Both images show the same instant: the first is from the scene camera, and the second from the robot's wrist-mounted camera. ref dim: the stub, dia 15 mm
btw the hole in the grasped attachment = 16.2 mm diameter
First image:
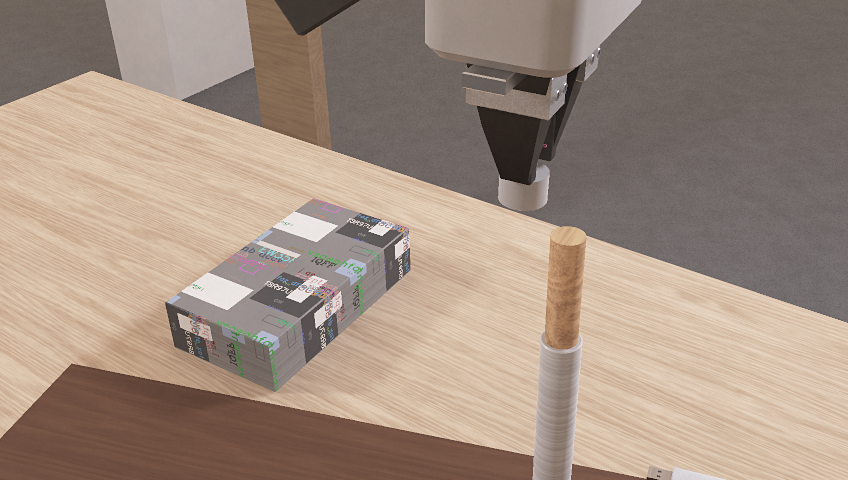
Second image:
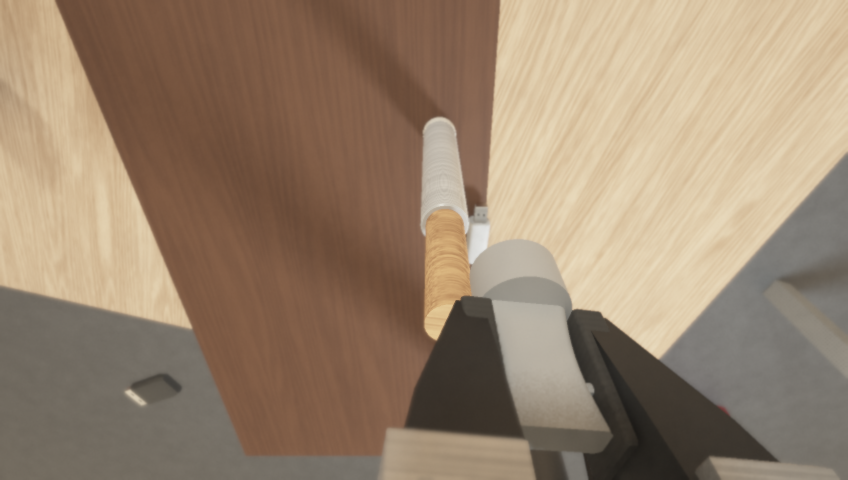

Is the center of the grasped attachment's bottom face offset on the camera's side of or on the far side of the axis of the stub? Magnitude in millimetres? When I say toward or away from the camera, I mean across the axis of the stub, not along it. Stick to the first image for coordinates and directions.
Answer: 17.9 mm to the far side
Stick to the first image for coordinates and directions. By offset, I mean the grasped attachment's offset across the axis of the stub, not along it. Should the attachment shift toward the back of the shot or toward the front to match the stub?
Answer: Toward the front
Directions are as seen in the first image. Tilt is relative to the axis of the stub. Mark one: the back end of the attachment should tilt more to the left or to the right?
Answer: left
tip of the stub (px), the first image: [568, 235]
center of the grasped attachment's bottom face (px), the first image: [522, 199]
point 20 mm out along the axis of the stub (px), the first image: [571, 194]
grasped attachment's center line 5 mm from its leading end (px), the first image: [523, 188]
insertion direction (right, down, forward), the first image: [0.03, 0.84, 0.54]
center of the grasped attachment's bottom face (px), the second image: [512, 274]
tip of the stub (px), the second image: [450, 324]
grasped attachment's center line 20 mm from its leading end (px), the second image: [528, 335]
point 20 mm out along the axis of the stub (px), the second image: [453, 381]
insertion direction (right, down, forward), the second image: [0.01, -0.54, 0.84]
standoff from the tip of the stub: 6.3 mm
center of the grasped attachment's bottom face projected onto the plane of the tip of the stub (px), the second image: [508, 259]
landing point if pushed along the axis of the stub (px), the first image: [522, 211]
